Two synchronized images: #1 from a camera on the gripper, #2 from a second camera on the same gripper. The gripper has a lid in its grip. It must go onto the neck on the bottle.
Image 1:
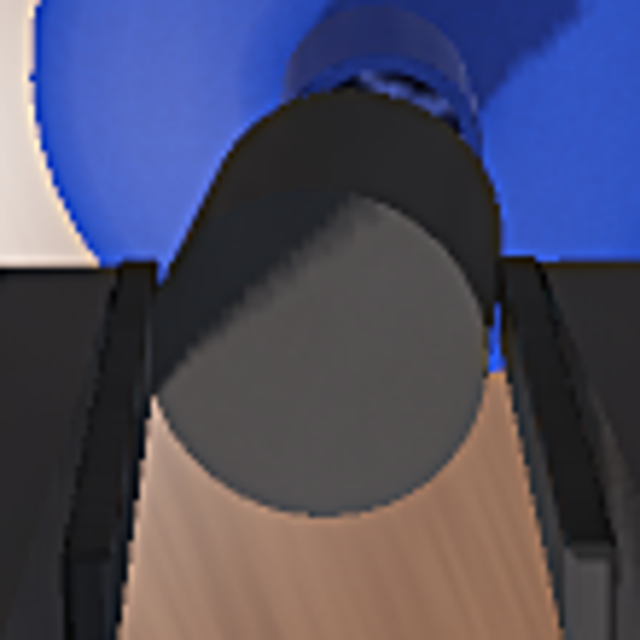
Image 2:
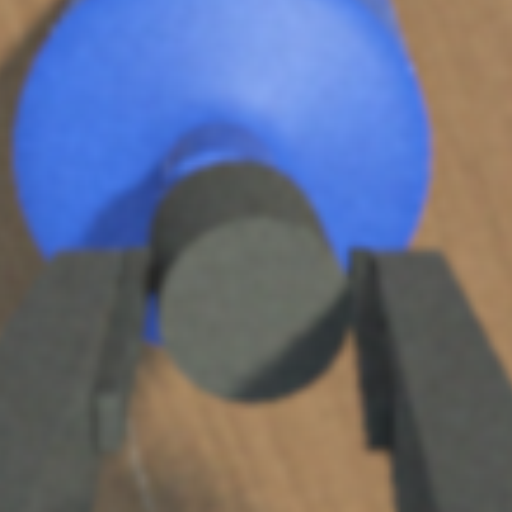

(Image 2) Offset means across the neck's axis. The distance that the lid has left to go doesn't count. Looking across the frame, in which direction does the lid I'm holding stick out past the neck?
To the right.
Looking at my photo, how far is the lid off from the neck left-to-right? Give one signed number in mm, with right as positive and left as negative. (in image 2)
+2.0 mm
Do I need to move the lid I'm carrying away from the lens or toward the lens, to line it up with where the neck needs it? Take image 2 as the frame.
I need to move it away from the lens.
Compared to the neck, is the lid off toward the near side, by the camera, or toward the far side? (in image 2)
Toward the near side, 1.0 mm.
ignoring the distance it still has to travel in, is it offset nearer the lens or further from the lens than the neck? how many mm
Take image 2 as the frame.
nearer the lens, 1.0 mm
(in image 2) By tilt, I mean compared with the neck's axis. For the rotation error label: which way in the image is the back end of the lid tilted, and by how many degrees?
Right, 7°
